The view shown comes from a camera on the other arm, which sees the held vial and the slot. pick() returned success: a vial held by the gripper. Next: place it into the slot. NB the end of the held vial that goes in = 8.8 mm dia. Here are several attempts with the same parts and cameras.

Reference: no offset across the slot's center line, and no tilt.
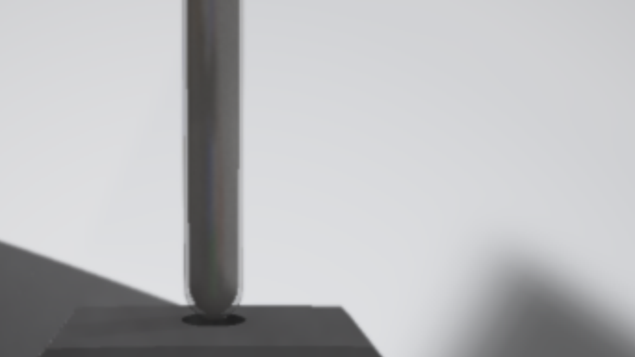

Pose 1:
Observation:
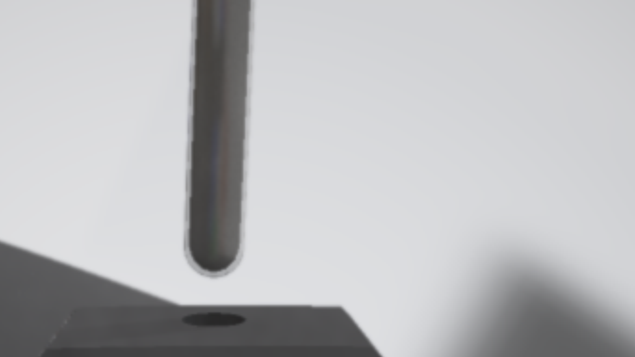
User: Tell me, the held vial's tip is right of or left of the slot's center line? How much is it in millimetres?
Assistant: 0 mm
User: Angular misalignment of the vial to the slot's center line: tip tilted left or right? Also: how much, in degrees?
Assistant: left, 2°
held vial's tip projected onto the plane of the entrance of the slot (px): (213, 322)
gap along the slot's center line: 7 mm

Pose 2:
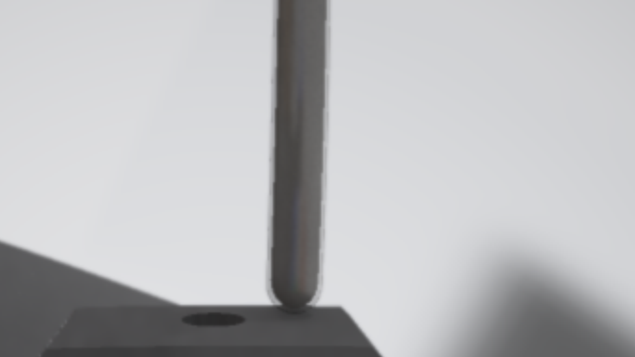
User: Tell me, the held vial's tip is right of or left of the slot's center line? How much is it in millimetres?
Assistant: right, 12 mm
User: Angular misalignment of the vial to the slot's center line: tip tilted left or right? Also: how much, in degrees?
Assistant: left, 1°
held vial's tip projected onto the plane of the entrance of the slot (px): (293, 314)
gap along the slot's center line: 0 mm

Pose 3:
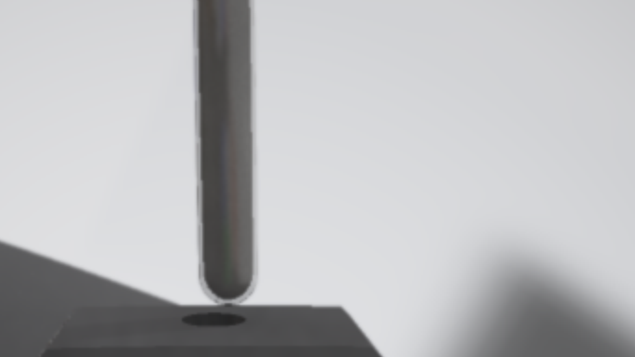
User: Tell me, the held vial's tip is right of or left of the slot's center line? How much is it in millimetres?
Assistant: right, 2 mm
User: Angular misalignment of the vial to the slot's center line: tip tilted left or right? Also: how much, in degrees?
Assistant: right, 1°
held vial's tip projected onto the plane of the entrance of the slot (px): (228, 320)
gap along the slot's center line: 2 mm

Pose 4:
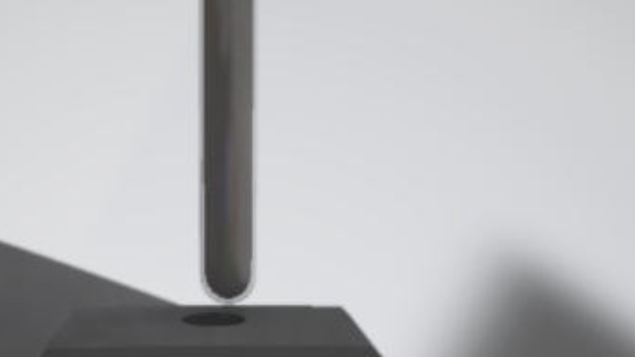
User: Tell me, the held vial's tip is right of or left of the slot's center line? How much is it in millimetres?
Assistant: right, 2 mm
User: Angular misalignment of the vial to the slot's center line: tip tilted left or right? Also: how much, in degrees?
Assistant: 0°
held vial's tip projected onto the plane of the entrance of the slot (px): (228, 311)
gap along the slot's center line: 1 mm

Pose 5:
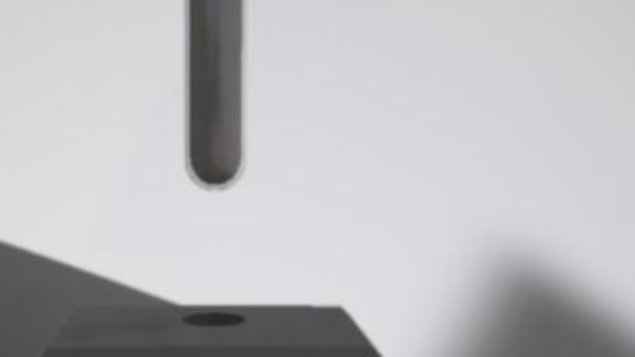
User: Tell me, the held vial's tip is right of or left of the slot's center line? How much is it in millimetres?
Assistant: 0 mm
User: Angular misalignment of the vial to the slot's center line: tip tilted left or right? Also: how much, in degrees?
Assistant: 0°
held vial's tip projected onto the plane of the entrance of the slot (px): (215, 320)
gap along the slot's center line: 20 mm

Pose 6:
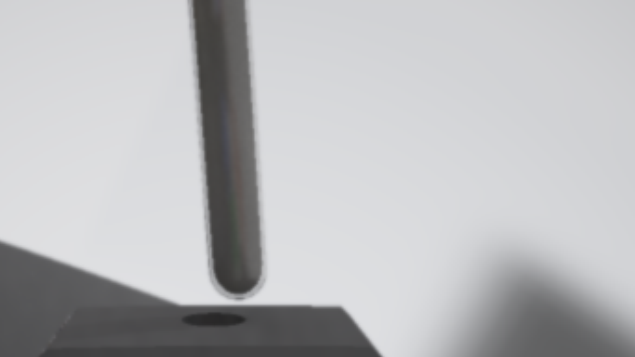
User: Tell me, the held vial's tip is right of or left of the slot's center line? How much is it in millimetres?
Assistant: right, 4 mm
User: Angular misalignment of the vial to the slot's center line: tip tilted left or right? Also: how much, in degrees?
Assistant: right, 4°
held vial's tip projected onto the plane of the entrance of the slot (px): (239, 317)
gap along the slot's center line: 3 mm

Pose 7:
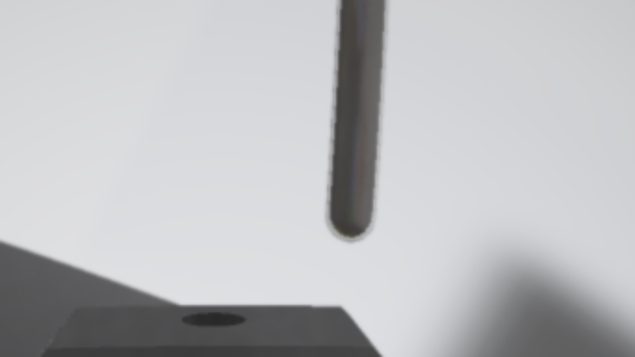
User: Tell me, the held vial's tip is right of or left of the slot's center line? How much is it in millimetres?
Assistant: right, 22 mm
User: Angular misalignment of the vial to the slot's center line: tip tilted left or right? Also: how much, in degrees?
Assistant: left, 2°
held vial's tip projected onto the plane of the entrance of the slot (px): (346, 296)
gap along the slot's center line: 10 mm
